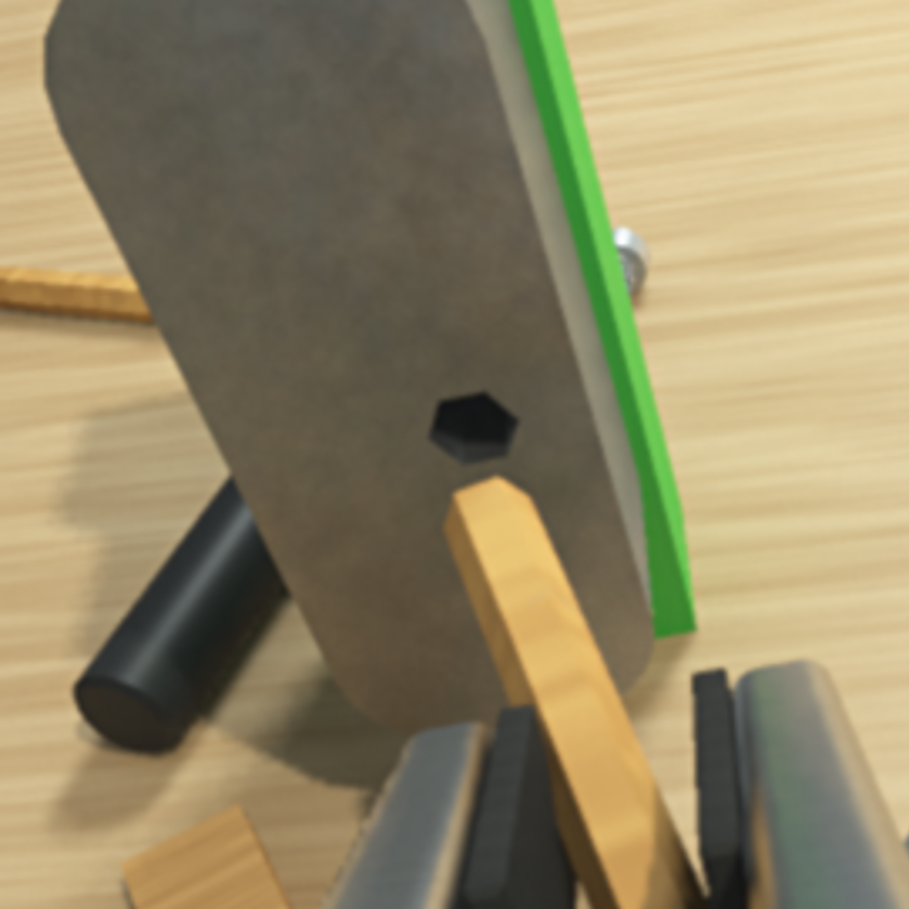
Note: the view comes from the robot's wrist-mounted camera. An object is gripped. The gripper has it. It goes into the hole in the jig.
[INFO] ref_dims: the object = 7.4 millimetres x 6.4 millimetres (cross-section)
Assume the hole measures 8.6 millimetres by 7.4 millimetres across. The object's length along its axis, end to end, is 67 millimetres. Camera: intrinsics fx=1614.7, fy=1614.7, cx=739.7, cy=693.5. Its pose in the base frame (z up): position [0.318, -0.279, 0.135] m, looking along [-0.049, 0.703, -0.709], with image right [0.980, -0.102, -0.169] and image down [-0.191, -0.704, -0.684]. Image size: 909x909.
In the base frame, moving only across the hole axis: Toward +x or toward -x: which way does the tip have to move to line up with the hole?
-x

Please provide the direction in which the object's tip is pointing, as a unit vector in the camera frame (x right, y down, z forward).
[-0.36, -0.70, 0.62]

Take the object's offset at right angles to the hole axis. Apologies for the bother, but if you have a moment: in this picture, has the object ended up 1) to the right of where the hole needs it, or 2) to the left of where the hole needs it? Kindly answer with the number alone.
1

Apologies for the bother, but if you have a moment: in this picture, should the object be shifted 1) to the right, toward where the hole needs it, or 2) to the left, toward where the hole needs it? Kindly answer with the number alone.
2

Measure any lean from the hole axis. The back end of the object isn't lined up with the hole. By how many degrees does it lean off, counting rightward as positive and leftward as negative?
+15°

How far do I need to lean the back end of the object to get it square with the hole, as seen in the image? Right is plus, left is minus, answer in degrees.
-15°

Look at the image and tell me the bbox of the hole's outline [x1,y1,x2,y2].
[428, 392, 518, 464]

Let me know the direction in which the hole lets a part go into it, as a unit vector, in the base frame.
[0.00, 1.00, 0.00]

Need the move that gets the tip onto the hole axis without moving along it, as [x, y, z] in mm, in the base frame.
[-2.5, 0.0, -3.9]

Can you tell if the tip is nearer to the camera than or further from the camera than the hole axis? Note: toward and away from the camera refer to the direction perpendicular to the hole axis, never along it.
nearer

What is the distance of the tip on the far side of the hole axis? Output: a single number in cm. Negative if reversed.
-0.5

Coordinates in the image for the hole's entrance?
[473, 429]

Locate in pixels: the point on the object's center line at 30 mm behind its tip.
[599, 784]

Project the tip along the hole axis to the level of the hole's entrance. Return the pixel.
[488, 387]

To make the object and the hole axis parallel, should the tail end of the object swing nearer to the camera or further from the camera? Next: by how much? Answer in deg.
nearer, 1°

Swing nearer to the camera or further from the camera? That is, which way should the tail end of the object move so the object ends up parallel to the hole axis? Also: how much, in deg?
nearer, 1°

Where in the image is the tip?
[486, 513]

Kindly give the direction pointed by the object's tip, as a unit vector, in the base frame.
[-0.25, 0.96, 0.10]

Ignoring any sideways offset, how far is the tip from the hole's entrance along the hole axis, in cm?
1.8 cm

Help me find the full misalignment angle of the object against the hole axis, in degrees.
16°
